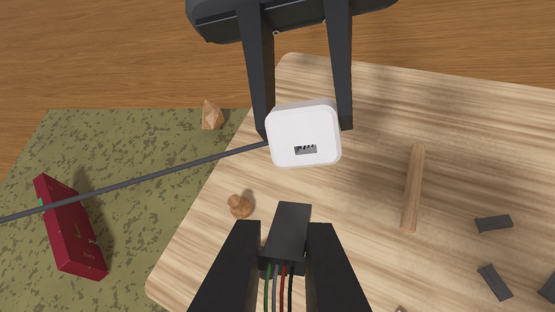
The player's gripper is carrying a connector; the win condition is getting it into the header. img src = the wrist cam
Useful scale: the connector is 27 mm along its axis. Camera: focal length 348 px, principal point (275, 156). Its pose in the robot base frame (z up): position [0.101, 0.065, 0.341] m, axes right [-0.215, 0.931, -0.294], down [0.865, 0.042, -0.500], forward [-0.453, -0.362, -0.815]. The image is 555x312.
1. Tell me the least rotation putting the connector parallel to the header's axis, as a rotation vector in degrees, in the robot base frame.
[0, -3, 1]

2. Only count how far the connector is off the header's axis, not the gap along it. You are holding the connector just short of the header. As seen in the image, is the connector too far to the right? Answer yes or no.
Yes

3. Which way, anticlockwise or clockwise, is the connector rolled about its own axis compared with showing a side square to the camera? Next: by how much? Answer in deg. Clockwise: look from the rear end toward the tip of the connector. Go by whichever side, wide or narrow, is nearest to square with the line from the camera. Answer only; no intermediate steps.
anticlockwise, 9 deg

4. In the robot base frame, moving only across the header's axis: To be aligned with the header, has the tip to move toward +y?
no

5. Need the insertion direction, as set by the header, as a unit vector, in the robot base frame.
[-0.78, -0.17, -0.60]

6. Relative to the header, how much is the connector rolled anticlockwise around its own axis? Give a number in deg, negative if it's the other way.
-12

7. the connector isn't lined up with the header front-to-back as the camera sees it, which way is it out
forward, toward the camera

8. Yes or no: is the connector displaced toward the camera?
Yes

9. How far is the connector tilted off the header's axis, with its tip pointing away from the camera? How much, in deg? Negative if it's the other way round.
-3

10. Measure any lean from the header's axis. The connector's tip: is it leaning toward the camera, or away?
toward

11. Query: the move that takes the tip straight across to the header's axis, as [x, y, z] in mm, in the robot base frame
[2.7, -3.2, -2.6]
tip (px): (295, 207)
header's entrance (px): (305, 149)
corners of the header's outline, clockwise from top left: (293, 146), (316, 144), (317, 152), (295, 155)
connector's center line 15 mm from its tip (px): (288, 236)
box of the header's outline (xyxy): [293, 144, 317, 155]
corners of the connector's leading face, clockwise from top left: (279, 200), (312, 203), (311, 215), (278, 211)
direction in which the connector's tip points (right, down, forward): [0.19, -0.43, 0.88]
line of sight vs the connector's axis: 35 deg
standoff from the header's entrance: 61.7 mm
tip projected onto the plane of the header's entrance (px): (311, 142)
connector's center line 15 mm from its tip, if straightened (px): (288, 234)
